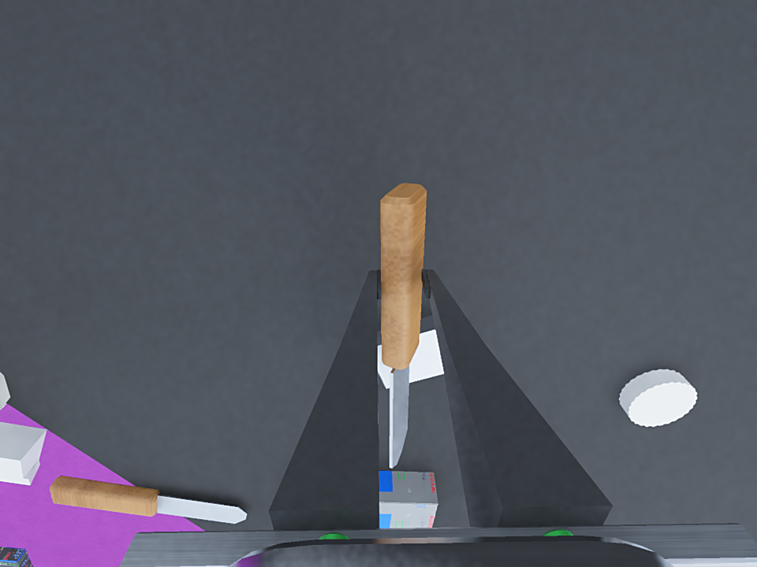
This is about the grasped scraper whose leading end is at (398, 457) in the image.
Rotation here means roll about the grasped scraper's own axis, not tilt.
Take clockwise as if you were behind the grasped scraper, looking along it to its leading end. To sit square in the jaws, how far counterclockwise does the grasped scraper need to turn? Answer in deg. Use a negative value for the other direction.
+21
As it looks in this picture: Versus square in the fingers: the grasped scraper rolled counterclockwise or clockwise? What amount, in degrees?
21 degrees clockwise
